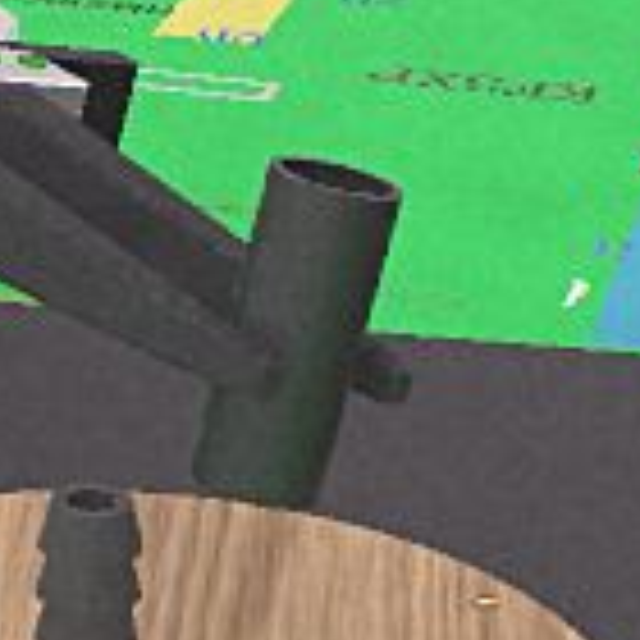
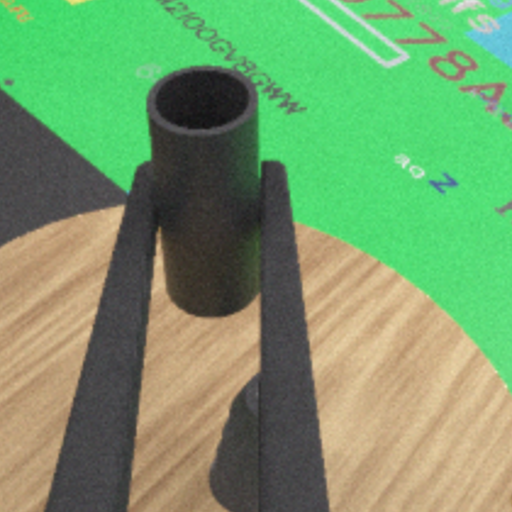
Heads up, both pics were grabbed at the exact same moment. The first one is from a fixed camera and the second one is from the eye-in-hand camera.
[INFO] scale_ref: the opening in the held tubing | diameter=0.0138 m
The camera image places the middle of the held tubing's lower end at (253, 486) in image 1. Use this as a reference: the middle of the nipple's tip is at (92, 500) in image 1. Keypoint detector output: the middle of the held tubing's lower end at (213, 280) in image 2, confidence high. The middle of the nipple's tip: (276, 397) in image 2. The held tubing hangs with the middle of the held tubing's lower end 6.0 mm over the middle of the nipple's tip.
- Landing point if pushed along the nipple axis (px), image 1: (250, 531)
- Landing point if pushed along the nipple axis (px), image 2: (207, 302)
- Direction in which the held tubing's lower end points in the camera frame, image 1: [-0.21, 0.92, 0.33]
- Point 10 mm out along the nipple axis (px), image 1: (96, 425)
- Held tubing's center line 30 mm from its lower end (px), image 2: (205, 148)
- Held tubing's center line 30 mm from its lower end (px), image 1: (316, 253)
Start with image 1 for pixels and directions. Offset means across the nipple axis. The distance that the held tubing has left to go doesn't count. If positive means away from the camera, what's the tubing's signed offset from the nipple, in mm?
-7 mm
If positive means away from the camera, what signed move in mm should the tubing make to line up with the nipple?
+7 mm
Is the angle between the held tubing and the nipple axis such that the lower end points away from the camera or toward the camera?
Toward
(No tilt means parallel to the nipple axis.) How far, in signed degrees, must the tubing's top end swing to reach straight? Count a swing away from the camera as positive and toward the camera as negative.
-6°
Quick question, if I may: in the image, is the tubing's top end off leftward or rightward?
It is off 11° rightward.
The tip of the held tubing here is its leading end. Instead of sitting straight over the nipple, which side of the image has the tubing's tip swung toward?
Left
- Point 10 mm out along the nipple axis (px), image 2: (290, 360)
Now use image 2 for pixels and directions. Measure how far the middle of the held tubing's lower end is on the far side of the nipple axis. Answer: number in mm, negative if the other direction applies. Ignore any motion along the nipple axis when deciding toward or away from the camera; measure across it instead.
14
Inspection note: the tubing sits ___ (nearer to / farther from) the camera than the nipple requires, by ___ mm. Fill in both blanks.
Farther from, 14 mm
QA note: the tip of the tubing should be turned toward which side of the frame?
Left
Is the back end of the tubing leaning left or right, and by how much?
Left, 12°
